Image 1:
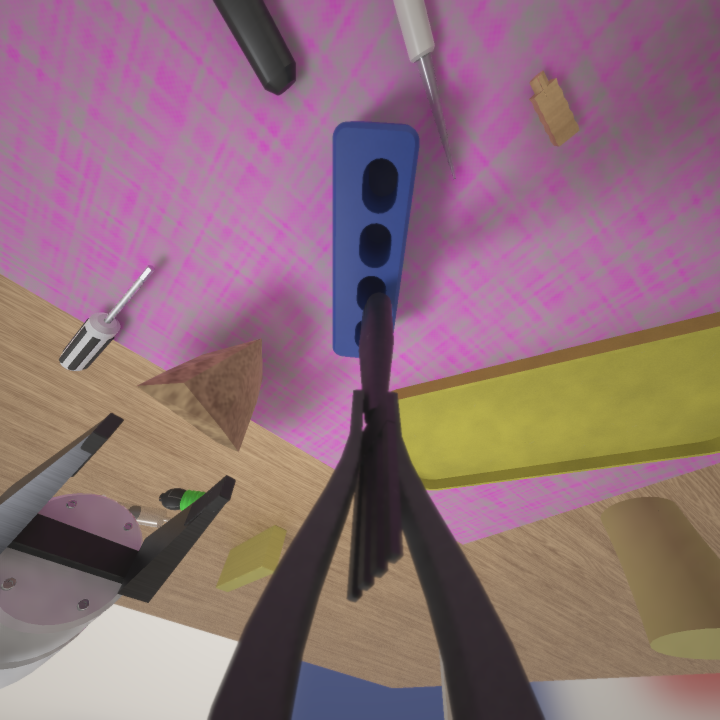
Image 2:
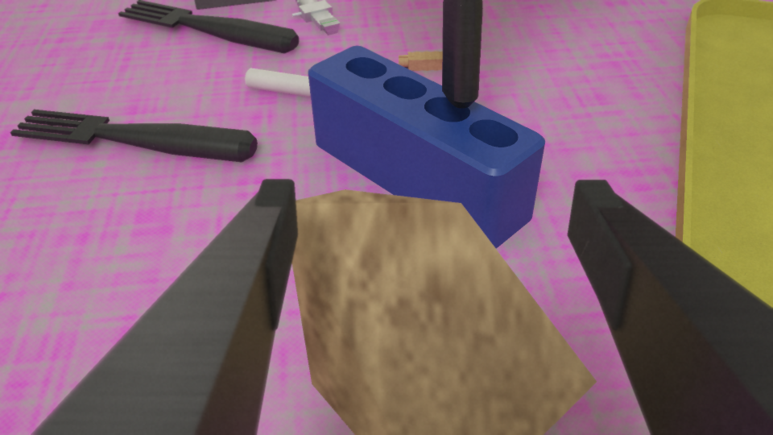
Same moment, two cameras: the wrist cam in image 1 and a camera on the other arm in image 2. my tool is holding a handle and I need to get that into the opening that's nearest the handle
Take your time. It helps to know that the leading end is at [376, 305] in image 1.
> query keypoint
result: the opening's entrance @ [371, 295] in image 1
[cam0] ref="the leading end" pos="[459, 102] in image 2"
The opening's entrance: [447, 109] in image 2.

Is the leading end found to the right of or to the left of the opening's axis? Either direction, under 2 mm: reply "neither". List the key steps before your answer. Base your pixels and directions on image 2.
Leading end at [459, 102], opening at [447, 109]
Gap along the axis ≈ 3.1 mm
Pushed straight in, it lands at [459, 109]
Its miss has a component of 12.2 px to the right
Scale that way ≈ 2.71 px/mm
Offset = 12.2 / 2.71 = 4.5 mm
Final answer: Right
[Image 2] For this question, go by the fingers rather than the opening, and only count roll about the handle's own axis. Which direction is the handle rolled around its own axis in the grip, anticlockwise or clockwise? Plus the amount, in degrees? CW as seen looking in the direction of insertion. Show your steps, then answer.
Across its leading end, its midline runs from [452, 104] to [467, 100]
Square in the fingers, that would run from [454, 105] to [465, 99]
So it's rolled about 19° clockwise
Final answer: 19° clockwise
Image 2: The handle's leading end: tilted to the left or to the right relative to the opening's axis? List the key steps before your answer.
Leading end at [459, 102]
30 mm back along its center line: [462, 23]
If it were straight, that would be at [464, 26]
The difference has a component of 2.5 px to the left
At about 2.98 px/mm, that's 2.5 / 2.98 = 0.8 mm
Its back end leans asin(0.8 / 30) = 2° that way, so its leading end points to the right
Final answer: Right
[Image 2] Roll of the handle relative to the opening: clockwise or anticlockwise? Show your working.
Across its leading end, its midline runs from [452, 104] to [467, 100]
Matched to the opening, that would run from [454, 105] to [465, 99]
So it's rolled about 19° clockwise
Final answer: Clockwise
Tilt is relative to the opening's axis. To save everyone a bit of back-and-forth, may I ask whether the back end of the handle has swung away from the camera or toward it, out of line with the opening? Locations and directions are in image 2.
Away
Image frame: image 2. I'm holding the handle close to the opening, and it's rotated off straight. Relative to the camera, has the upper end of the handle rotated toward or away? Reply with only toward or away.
away
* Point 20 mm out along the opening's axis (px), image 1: [367, 316]
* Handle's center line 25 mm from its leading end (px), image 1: [376, 331]
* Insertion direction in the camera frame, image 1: [0.10, -0.60, 0.79]
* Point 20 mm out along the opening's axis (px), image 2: [449, 60]
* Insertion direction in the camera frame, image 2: [0.02, 0.73, 0.68]
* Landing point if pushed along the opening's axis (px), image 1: [377, 302]
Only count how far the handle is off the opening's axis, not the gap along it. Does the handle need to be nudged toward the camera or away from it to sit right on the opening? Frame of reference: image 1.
Toward it
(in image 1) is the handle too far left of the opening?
no
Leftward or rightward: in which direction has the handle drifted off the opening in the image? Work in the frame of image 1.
Rightward
